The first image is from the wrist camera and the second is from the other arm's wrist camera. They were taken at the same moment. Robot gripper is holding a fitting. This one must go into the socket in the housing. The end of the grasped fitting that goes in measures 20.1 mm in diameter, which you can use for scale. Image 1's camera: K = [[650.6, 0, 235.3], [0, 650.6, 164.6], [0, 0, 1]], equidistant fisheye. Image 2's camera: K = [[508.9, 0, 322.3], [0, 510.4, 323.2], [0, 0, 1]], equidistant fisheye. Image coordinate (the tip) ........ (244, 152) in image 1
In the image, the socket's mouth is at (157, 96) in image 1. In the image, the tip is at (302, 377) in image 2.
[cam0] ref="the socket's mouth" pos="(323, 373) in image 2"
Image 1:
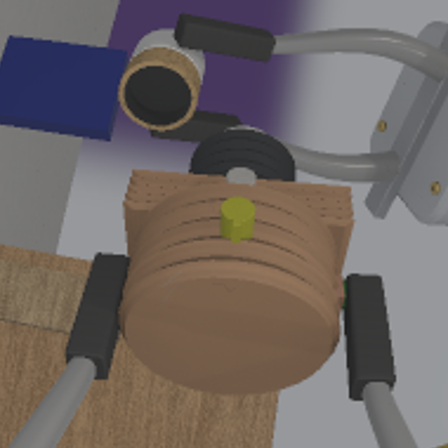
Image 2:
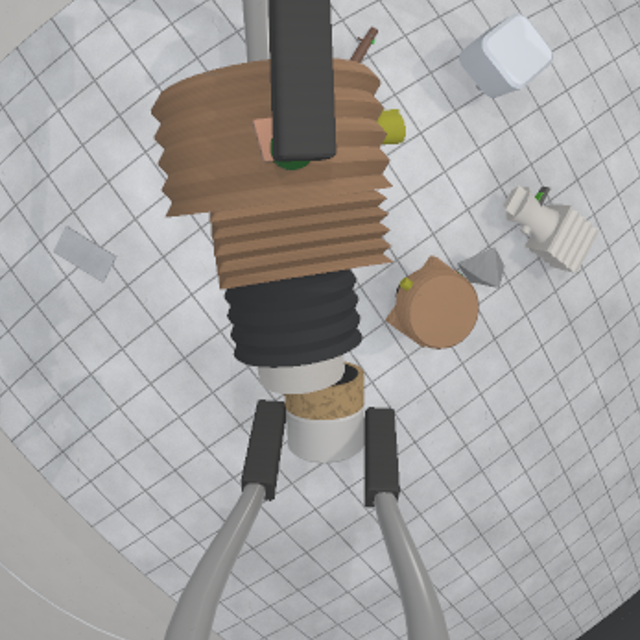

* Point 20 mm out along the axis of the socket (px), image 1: (145, 132)
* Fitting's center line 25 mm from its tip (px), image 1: (239, 212)
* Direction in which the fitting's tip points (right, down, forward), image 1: [0.06, -0.64, 0.76]
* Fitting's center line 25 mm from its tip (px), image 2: (288, 271)
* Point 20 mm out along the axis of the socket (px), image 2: (321, 306)
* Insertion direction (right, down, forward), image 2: [0.04, 0.97, 0.26]
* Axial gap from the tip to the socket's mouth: 10.0 mm
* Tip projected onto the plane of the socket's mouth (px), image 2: (304, 416)
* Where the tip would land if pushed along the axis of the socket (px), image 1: (245, 134)
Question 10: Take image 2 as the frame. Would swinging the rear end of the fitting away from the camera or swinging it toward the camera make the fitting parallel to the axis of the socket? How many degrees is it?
Away, 1 deg
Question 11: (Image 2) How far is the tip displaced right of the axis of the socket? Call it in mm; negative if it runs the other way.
-5.5
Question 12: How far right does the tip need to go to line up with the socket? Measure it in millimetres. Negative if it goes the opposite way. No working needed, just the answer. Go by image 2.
5.5
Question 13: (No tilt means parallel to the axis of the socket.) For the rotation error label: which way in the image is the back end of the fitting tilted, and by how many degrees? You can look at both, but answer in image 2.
Left, 5°
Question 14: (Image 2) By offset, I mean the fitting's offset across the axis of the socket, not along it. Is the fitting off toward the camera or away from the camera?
toward the camera
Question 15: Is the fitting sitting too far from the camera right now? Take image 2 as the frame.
No
